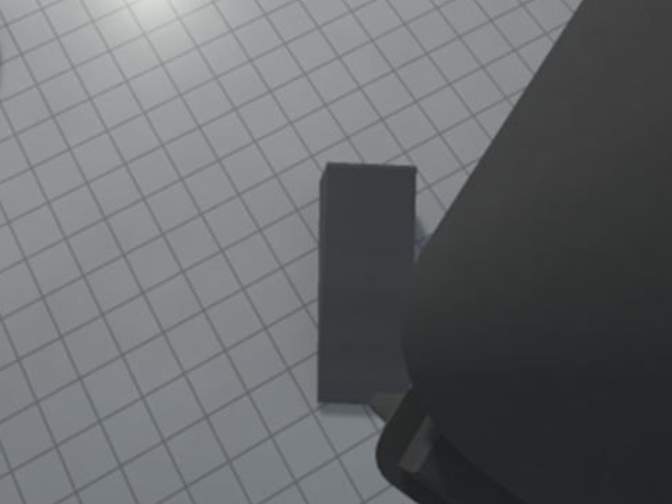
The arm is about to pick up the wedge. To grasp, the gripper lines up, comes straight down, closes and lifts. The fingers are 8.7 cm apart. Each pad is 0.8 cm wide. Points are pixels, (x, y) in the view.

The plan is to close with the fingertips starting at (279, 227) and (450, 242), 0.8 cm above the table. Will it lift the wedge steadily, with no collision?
Yes.
